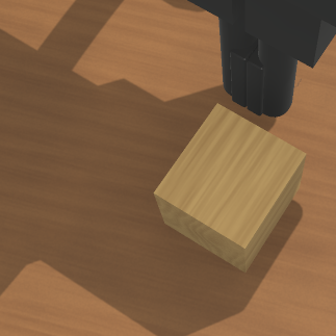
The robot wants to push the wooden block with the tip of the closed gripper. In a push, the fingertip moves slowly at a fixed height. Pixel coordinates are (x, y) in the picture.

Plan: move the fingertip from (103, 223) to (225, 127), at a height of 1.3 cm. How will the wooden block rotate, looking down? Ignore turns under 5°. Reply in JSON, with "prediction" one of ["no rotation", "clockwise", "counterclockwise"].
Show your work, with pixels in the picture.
In the picture, it goes mostly right.
The center of mass is at (231, 190).
The push's line passes above the center of mass.
Pushing right, above the center of mass, turns it clockwise.
Answer: {"prediction": "clockwise"}
